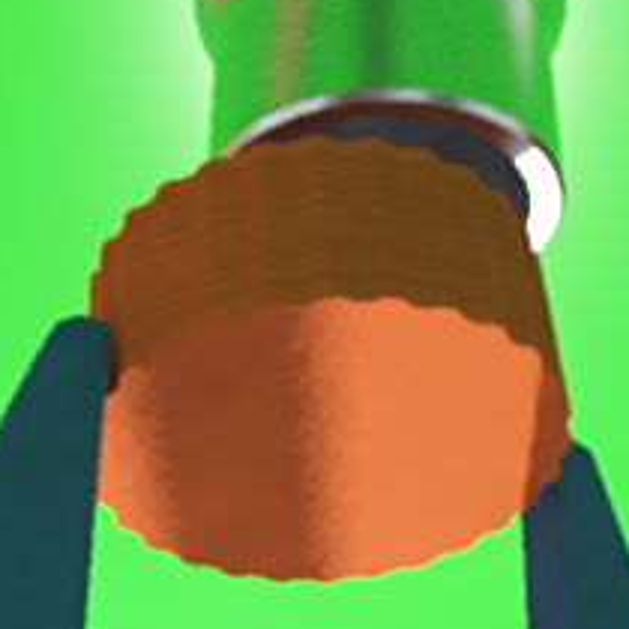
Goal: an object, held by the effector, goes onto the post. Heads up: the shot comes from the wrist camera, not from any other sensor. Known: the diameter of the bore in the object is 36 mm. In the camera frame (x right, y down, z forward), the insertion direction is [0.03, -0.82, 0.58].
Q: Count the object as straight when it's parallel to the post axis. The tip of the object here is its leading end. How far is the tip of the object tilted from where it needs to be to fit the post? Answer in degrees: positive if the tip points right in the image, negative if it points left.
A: -5°

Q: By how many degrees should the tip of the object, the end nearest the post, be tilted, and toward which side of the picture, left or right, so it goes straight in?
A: 5° to the right

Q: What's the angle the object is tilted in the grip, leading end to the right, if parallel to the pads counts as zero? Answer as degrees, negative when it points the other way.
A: -1

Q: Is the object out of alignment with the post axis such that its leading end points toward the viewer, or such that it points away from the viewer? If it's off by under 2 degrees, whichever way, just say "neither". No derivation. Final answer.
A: away

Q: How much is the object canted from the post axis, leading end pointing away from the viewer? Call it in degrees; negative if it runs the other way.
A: 8
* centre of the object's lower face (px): (315, 301)
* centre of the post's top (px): (385, 211)
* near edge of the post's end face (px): (388, 100)
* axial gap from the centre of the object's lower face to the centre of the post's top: 11 mm
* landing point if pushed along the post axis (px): (317, 204)
